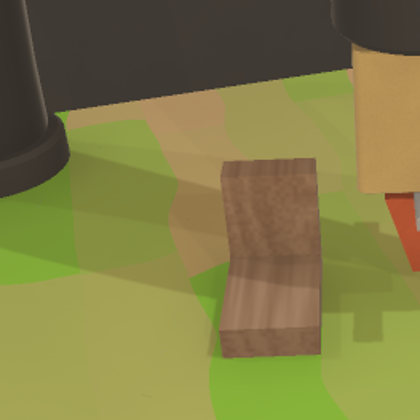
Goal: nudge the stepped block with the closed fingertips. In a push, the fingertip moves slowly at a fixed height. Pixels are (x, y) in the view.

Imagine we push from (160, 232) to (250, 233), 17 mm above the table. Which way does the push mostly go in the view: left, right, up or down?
right

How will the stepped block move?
It slides, and turns clockwise by about 20° (seen from above).
